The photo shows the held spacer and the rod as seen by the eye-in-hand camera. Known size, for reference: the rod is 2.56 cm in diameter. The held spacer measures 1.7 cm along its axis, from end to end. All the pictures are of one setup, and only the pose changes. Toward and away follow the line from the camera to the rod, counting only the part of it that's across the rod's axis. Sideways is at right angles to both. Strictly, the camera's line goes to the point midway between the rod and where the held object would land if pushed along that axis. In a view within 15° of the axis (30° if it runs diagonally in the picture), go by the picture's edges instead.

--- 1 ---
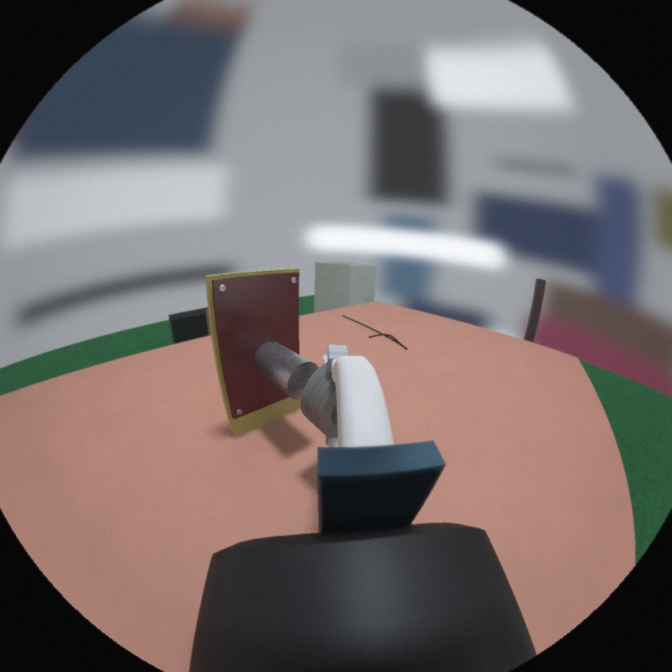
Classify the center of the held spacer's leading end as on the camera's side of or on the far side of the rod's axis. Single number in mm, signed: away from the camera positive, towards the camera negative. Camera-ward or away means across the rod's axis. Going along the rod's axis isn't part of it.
4
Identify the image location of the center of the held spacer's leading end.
(329, 390)
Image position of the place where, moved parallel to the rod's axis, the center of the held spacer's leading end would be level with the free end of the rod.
(311, 378)

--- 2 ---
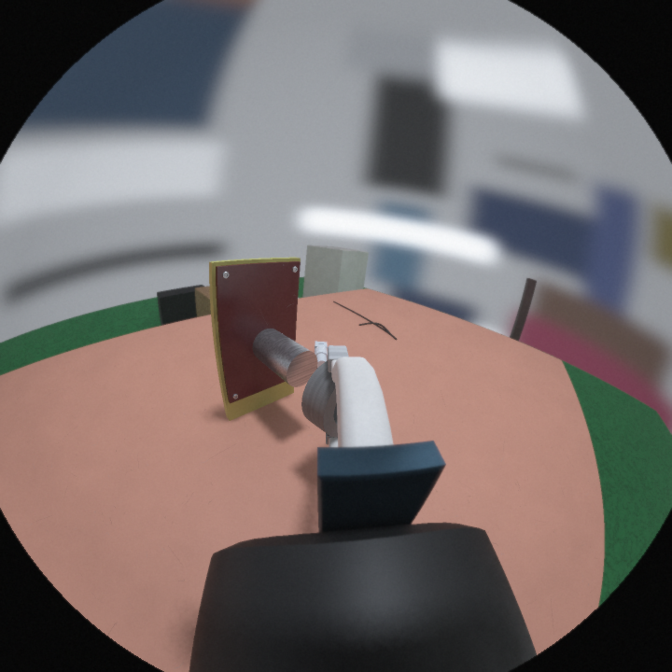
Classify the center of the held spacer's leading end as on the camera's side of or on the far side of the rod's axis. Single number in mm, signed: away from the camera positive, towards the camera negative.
1
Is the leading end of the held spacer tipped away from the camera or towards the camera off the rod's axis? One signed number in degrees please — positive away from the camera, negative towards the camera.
5
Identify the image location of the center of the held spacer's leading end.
(329, 391)
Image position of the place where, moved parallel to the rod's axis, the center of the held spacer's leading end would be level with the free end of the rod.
(302, 372)

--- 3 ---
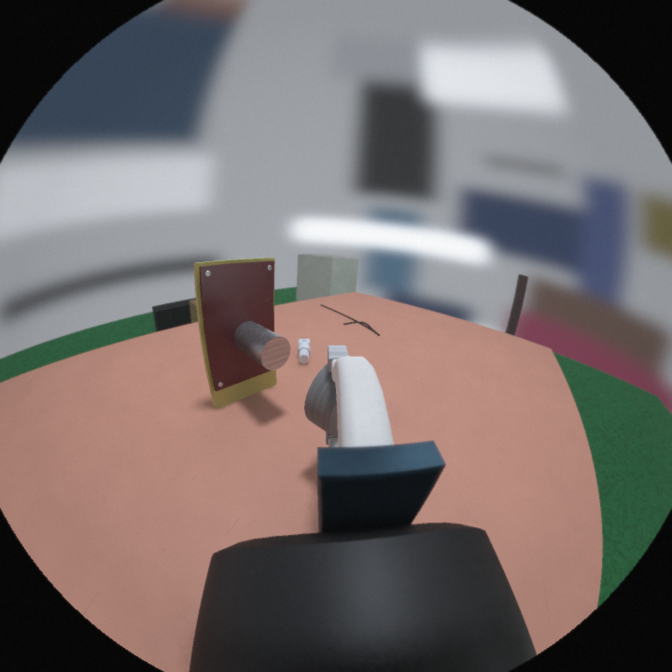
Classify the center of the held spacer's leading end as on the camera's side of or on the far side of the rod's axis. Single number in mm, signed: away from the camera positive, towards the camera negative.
3
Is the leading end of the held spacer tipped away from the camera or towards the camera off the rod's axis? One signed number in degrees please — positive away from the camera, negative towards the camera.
-4
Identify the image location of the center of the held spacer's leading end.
(329, 390)
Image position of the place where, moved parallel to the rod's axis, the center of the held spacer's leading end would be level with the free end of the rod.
(276, 358)
